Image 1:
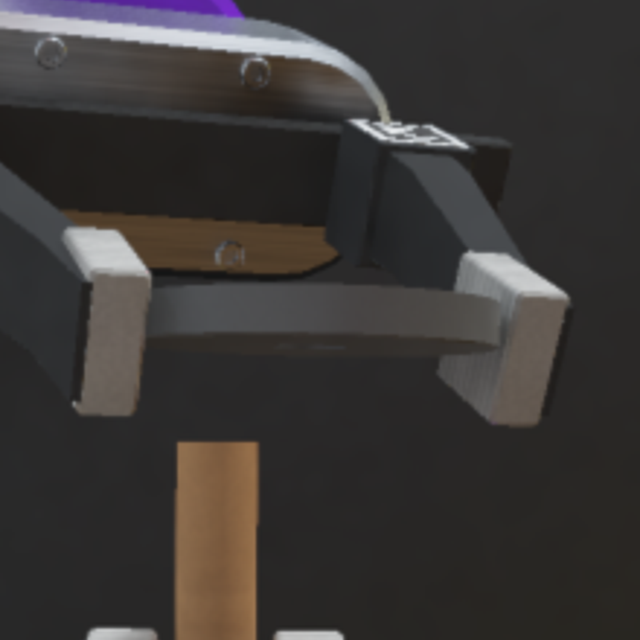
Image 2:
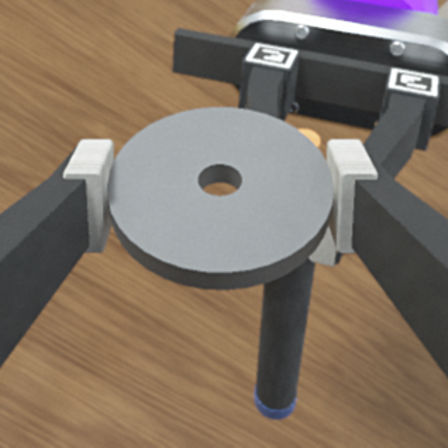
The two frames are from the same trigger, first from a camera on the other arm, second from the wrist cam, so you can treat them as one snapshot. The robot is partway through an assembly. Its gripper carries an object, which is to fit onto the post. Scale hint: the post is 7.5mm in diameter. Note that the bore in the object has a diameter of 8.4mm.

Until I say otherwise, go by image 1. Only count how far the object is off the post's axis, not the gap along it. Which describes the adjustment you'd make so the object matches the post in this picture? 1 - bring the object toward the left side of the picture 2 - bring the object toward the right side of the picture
1
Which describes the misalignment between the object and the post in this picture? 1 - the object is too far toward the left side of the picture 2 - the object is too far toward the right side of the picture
2
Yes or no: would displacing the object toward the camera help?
Yes
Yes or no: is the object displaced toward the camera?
No
